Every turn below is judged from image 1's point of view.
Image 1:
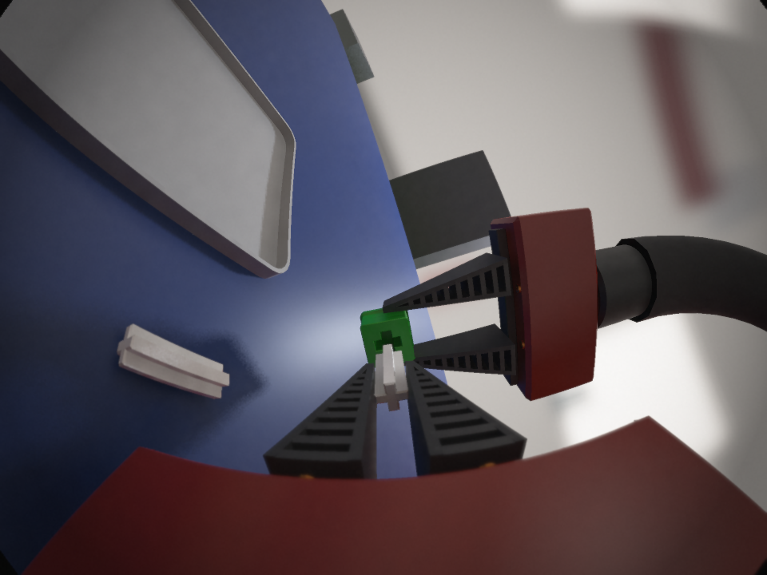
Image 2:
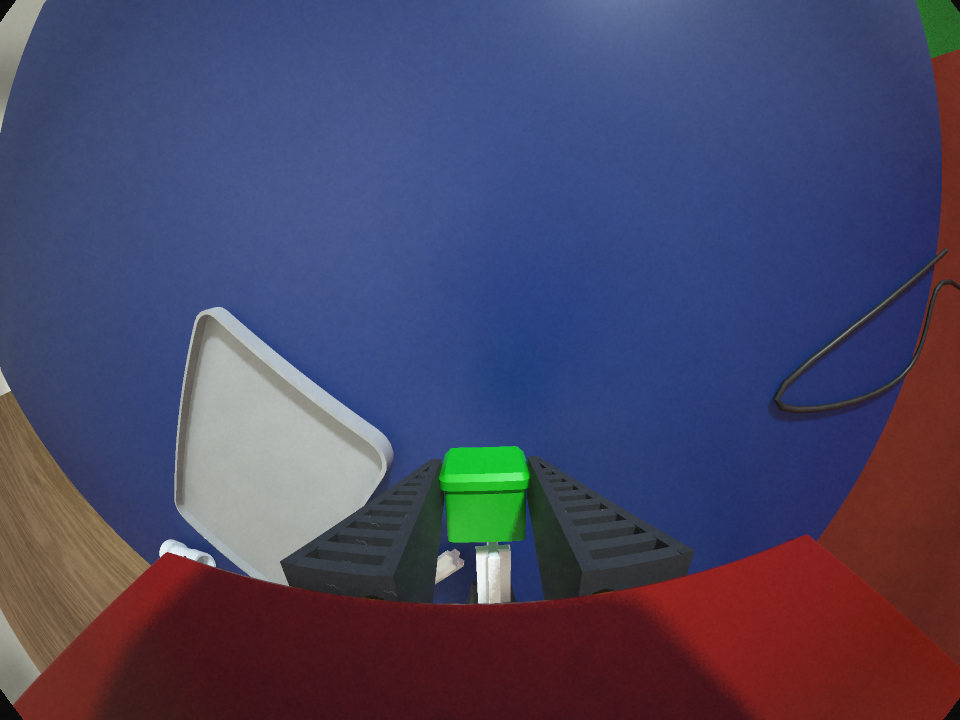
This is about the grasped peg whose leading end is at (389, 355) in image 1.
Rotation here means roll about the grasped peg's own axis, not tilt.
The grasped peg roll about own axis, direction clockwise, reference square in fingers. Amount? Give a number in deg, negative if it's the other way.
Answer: -6
